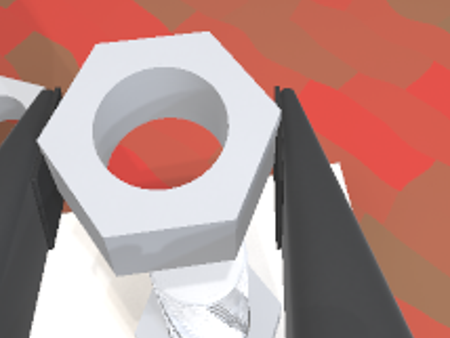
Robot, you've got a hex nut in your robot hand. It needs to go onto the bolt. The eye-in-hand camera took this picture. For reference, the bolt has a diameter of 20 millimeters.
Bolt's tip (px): (196, 252)
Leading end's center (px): (167, 172)
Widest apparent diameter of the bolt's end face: 97 px
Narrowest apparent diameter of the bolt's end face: 93 px
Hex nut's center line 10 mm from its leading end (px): (163, 145)
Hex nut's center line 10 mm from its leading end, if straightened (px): (162, 148)
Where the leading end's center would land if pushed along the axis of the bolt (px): (179, 226)
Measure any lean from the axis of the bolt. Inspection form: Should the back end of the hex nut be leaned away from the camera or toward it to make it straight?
The back end should be leaned 2° toward the camera.
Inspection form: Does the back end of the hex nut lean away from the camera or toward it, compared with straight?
The back end leans 2° away from the camera.
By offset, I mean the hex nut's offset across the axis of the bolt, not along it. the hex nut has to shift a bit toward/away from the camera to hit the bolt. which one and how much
toward, 5.7 mm
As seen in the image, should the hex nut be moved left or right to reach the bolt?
Right
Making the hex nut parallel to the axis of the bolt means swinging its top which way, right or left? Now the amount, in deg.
2° left
